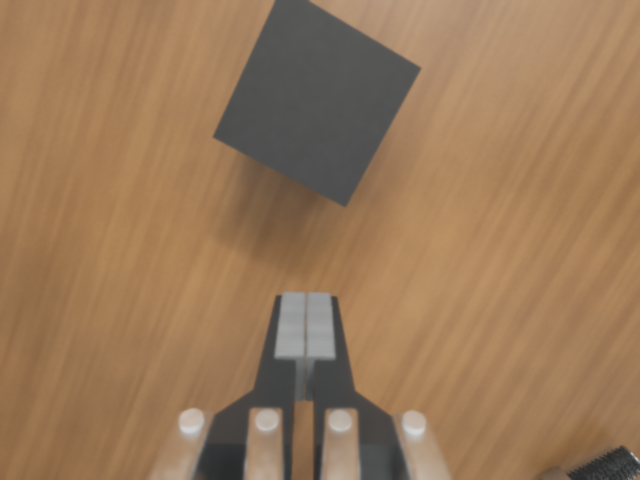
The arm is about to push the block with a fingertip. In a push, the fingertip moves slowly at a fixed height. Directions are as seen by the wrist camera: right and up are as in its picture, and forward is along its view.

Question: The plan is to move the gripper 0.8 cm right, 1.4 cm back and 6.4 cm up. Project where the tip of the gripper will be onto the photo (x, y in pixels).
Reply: (332, 99)

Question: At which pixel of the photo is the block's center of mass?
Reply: (314, 111)

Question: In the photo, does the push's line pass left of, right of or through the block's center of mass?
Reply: Right of it

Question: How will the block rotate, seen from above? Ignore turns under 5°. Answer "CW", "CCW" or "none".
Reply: CCW

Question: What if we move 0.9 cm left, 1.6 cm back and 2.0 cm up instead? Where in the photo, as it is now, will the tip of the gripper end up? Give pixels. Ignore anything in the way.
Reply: (270, 254)

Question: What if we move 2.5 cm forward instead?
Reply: (308, 301)

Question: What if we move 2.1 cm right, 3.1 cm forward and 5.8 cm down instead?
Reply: (359, 443)

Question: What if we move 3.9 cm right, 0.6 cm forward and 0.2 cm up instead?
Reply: (423, 302)

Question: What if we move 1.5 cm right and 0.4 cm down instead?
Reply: (353, 324)
